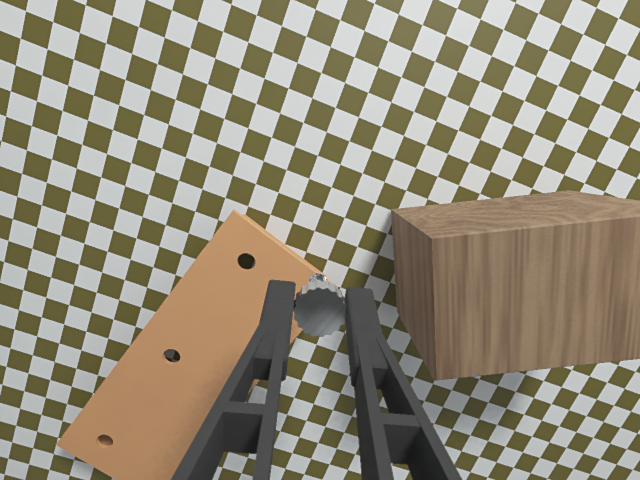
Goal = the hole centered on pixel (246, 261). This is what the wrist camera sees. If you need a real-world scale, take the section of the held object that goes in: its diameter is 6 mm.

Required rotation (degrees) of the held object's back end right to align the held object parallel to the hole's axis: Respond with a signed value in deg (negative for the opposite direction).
0
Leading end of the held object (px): (318, 280)
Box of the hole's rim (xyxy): [236, 252, 255, 270]
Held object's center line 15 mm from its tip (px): (319, 298)
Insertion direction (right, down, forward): [-0.02, -0.23, 0.97]
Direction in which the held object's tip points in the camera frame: [-0.02, -0.23, 0.97]
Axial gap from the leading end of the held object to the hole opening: 22.2 mm
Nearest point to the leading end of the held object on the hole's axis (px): (234, 281)
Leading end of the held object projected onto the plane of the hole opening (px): (317, 261)
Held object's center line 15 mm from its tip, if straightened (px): (319, 298)
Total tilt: 0 deg
